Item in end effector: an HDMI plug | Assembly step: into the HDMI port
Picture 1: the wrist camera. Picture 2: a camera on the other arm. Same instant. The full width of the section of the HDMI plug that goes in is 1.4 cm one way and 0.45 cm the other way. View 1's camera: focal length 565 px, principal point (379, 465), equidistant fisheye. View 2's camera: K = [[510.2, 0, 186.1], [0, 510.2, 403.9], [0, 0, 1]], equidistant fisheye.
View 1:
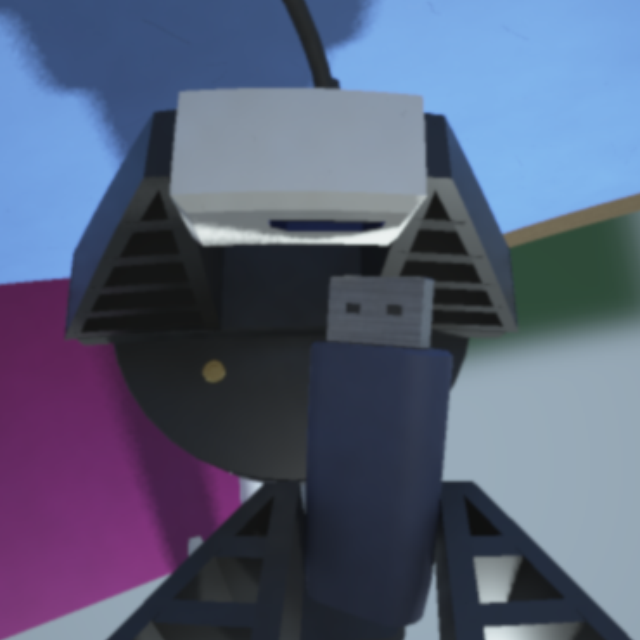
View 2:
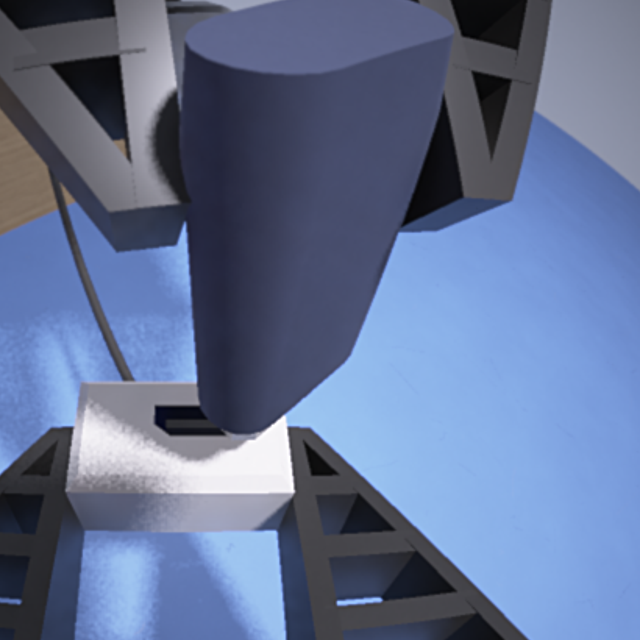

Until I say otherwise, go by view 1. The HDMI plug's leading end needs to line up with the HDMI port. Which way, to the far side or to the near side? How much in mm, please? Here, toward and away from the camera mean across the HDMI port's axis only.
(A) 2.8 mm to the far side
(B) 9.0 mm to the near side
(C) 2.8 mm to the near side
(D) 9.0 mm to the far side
C
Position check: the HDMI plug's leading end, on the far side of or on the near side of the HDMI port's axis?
Far side
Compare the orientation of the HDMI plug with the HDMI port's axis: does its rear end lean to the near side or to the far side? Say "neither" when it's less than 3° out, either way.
Far side
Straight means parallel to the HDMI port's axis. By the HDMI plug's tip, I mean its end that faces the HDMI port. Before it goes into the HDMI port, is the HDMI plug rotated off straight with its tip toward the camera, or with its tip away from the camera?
It's rotated with its tip toward the camera.
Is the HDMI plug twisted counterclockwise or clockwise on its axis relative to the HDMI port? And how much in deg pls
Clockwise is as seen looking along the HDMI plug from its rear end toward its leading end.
Counterclockwise, 39°
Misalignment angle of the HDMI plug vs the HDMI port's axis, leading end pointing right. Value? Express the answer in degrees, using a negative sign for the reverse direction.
4
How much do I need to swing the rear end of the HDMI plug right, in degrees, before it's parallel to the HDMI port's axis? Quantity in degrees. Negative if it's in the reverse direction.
4
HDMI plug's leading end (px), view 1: (384, 278)
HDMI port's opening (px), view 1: (326, 225)
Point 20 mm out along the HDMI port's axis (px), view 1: (327, 380)
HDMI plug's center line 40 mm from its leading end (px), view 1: (366, 563)
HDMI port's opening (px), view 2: (207, 420)
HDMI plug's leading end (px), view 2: (271, 404)
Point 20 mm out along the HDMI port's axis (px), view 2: (213, 316)
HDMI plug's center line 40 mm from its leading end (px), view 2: (324, 112)
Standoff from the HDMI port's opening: 6.5 mm
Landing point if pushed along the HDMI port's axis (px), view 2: (264, 431)
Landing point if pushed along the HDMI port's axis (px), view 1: (383, 231)
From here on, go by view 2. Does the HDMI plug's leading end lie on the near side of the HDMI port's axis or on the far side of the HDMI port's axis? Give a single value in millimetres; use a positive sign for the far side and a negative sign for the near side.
-0.4
